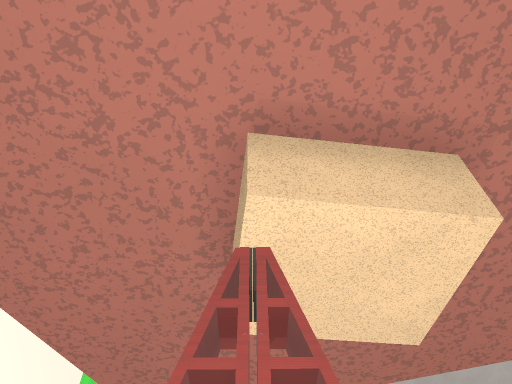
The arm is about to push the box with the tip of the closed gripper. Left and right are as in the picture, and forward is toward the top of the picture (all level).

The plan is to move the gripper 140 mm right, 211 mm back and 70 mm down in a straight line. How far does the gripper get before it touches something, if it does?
All the way
